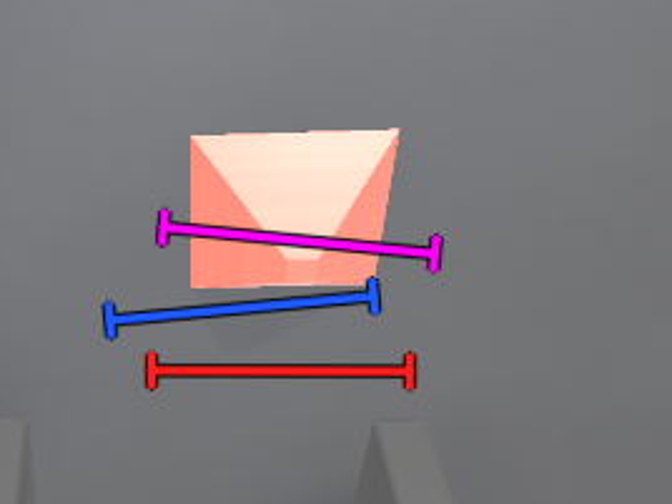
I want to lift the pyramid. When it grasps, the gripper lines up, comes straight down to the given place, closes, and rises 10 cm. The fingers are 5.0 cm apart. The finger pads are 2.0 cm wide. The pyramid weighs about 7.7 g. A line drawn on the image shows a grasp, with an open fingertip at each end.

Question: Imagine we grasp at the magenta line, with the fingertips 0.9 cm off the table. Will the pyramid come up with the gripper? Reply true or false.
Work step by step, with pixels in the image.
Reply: Open fingertips: [163, 227] and [434, 253]
Way in: clear.
The fingers overlap it by 0.7 cm from their tips.
They meet a corner or a slope.
That's too steep for friction to hold.
Answer: false
